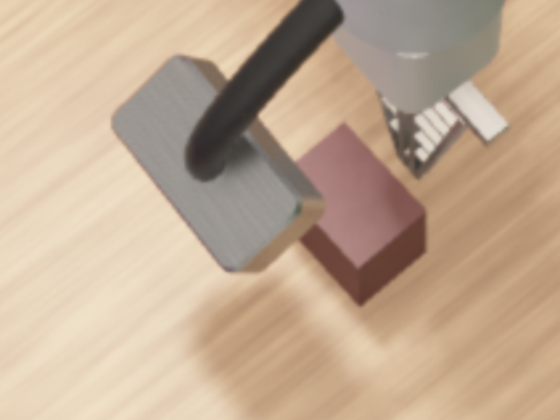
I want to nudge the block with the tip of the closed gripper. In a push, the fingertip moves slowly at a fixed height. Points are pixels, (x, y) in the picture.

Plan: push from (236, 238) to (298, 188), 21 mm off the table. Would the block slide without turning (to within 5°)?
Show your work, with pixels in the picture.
In the picture, it goes mostly right.
The center of mass is at (352, 216).
The push's line passes above the center of mass.
Pushing right, above the center of mass, turns it clockwise.
Answer: No
